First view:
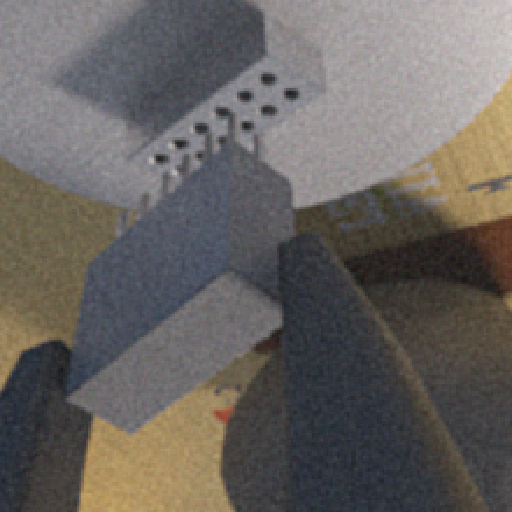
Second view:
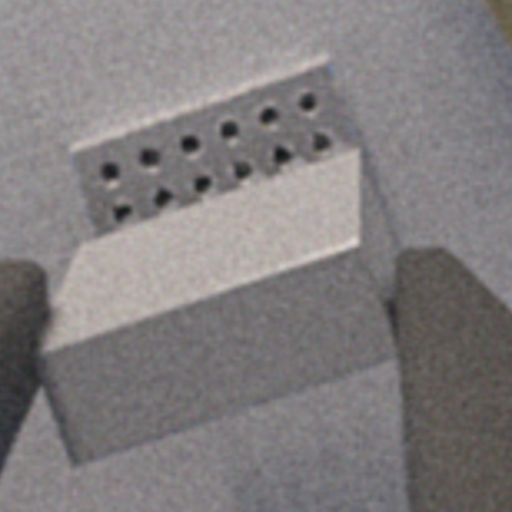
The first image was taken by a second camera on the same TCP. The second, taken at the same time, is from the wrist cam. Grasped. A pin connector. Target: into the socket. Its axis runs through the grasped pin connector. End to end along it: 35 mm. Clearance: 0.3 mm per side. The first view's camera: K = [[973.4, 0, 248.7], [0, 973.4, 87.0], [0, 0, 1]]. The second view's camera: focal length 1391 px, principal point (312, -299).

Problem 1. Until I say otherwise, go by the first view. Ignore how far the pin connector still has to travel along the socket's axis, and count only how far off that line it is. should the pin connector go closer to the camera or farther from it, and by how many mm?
farther from the camera, 2.0 mm
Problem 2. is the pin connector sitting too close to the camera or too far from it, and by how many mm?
too close to the camera, 2.0 mm
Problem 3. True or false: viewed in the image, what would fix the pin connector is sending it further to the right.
True
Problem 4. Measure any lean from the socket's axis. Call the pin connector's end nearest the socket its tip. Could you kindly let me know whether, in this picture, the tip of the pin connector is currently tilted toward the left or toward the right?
The tip is tilted toward the right.
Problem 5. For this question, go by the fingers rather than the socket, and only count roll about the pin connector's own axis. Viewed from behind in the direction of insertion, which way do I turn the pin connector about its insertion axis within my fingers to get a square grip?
Clockwise
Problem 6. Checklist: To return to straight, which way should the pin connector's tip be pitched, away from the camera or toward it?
The tip should be pitched 13° toward the camera.
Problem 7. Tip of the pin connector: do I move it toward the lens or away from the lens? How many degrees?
Toward the lens, 13°
